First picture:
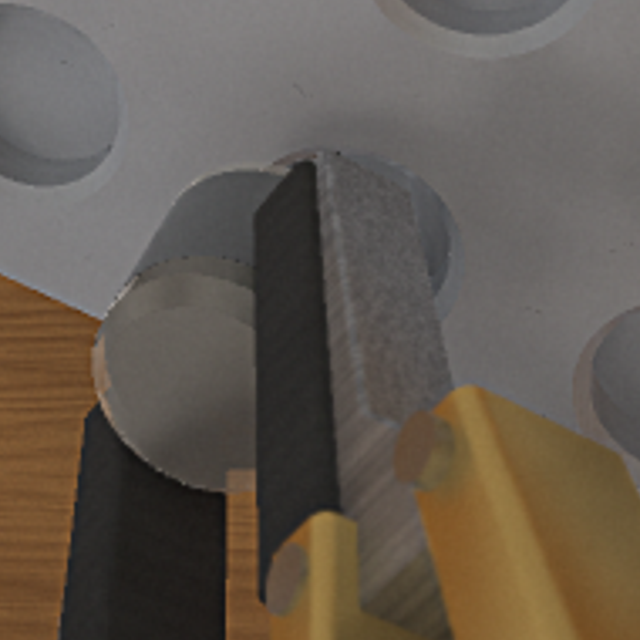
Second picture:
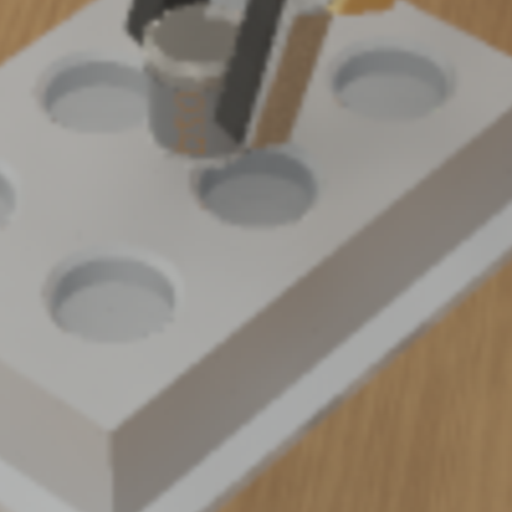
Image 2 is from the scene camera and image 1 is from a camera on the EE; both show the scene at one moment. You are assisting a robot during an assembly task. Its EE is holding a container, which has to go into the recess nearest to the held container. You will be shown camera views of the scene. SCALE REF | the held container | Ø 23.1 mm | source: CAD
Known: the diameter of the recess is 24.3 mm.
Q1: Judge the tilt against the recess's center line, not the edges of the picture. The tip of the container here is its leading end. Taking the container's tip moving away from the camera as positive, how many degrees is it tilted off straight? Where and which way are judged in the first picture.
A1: 2.4°
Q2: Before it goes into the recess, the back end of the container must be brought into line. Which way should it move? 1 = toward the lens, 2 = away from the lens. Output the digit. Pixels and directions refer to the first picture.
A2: 2
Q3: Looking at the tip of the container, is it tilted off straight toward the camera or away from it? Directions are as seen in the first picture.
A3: Away
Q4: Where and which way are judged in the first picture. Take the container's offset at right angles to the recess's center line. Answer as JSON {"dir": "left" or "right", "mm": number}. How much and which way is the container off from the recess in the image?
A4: {"dir": "left", "mm": 8.4}
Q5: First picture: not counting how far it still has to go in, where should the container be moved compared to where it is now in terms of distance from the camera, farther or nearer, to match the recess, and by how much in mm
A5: farther, 6.3 mm
